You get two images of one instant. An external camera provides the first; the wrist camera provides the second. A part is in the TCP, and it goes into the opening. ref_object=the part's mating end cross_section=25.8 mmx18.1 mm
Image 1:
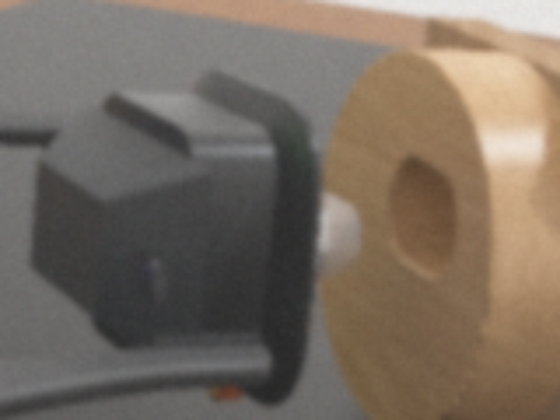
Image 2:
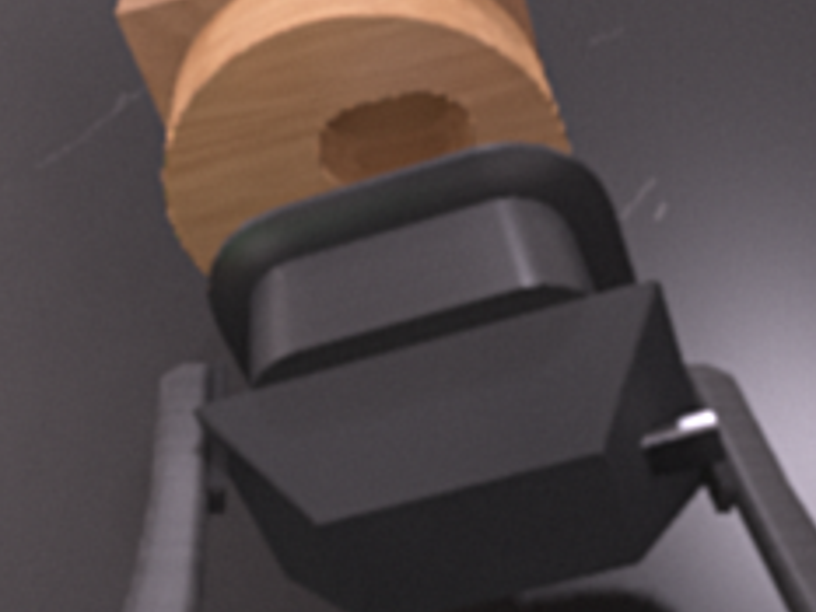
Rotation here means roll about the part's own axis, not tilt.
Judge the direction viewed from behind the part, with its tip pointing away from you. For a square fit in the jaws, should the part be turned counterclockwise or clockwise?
Clockwise
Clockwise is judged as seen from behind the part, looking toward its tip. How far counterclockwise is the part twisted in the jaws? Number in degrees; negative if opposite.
21
